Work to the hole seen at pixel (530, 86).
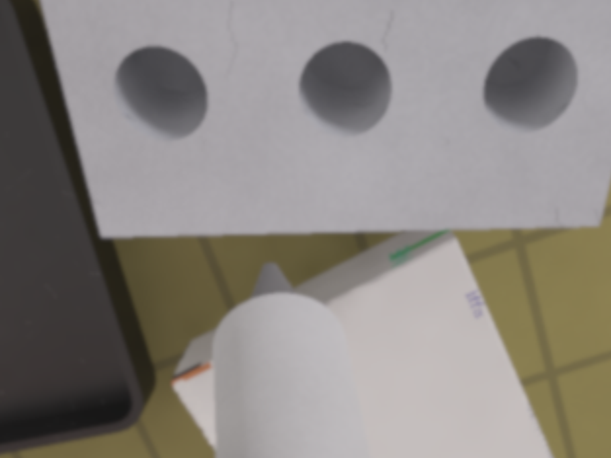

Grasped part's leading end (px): (270, 269)
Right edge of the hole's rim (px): (578, 78)
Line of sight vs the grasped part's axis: 33°
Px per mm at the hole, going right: 7.5
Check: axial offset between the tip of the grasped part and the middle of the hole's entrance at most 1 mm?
No
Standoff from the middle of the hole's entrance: 13 mm
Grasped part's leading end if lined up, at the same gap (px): (548, 128)
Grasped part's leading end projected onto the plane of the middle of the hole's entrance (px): (274, 222)
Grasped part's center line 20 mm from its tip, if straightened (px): (262, 357)
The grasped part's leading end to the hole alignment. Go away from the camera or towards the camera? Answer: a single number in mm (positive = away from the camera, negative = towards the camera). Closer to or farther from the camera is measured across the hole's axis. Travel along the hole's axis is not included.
-14
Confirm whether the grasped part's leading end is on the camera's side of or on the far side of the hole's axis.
Far side
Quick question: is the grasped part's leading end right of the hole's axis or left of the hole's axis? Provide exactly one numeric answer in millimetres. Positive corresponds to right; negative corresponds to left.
-39
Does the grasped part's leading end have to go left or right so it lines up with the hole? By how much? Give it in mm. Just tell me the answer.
39 mm right
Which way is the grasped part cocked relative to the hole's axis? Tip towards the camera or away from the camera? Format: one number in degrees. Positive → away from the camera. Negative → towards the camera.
-1
